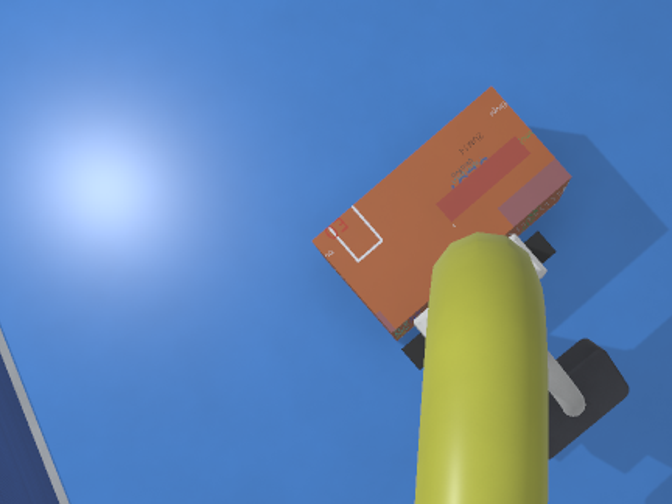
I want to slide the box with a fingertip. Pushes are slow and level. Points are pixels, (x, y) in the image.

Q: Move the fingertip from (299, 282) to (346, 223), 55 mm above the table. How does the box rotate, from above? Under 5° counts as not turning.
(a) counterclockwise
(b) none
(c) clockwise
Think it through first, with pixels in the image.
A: In the image, it goes mostly up.
The center of mass is at (441, 220).
The push's line passes left of the center of mass.
Pushing up, left of the center of mass, turns it clockwise.
Answer: c
